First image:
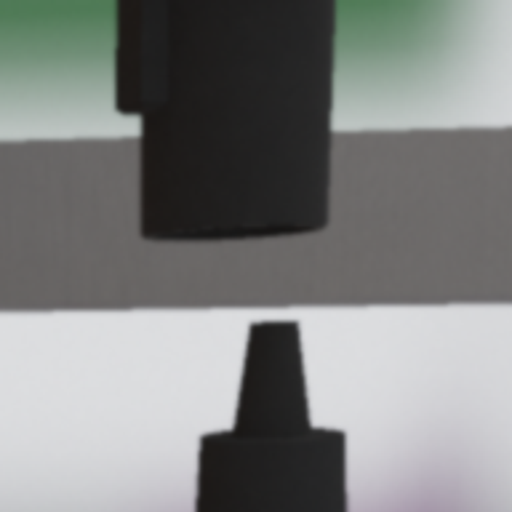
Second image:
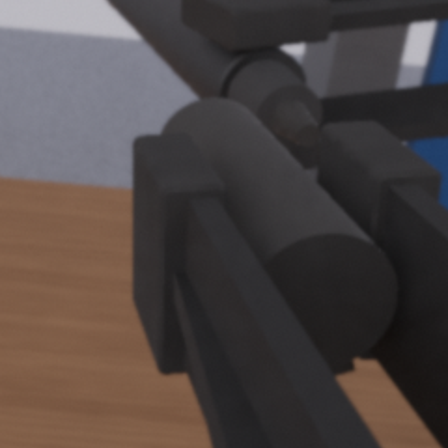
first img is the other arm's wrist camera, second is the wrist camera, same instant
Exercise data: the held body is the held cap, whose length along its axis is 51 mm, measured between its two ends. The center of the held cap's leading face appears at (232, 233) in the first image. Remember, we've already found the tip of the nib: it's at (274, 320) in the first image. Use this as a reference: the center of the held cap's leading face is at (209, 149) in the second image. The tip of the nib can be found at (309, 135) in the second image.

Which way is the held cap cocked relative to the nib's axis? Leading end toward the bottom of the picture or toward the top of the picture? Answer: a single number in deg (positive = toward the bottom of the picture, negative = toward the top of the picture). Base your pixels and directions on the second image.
1
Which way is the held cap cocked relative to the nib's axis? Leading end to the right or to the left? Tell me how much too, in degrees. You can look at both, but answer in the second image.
right, 3 degrees
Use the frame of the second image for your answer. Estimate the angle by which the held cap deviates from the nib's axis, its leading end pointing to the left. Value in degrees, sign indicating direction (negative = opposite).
-3
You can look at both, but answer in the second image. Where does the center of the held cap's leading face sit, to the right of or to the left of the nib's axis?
left
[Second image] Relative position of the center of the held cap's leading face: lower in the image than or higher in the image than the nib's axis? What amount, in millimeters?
higher, 1 mm
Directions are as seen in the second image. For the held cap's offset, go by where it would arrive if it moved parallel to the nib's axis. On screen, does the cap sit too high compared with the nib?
Yes
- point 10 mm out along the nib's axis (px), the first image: (277, 189)
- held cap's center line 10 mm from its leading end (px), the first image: (235, 117)
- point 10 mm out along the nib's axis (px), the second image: (333, 156)
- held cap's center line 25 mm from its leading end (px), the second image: (253, 211)
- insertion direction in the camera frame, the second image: [-0.12, -0.42, 0.90]
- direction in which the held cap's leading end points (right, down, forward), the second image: [-0.06, -0.41, 0.91]
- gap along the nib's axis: 7 mm
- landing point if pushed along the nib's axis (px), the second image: (196, 134)
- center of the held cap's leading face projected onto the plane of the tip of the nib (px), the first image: (231, 313)
